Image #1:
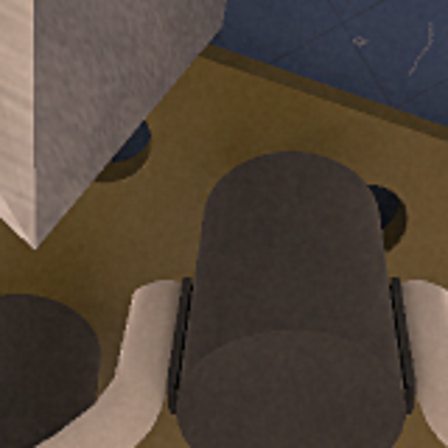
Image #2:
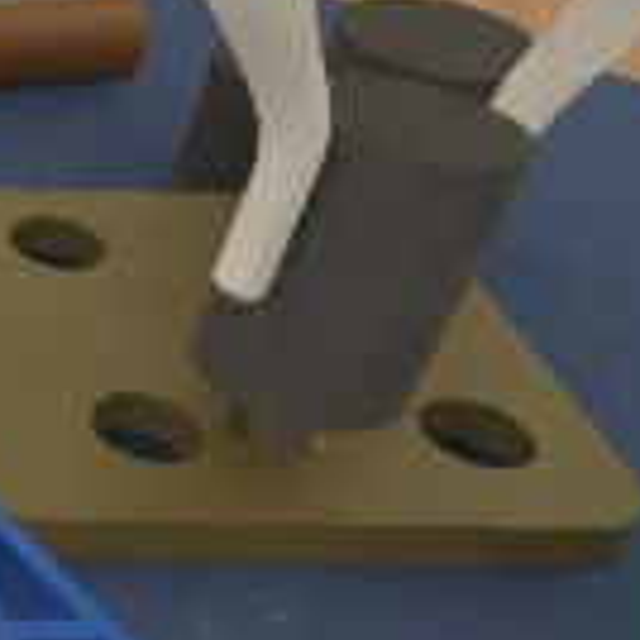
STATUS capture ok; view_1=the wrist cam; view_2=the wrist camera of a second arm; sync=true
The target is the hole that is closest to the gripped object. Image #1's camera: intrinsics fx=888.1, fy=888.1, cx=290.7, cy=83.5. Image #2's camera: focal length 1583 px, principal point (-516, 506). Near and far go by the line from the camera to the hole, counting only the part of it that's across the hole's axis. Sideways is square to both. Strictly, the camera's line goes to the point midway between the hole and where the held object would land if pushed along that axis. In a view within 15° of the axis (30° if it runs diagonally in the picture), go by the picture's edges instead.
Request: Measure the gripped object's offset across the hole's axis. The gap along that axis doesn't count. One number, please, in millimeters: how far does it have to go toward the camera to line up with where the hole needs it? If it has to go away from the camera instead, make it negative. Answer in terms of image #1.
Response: -12.0 mm

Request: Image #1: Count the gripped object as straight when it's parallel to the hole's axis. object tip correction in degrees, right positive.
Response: -6

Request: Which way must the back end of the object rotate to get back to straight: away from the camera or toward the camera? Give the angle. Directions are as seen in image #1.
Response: Toward the camera, 3°

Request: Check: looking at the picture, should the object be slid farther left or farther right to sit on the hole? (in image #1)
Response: Farther right

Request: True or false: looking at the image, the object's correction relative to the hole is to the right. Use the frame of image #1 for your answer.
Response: True
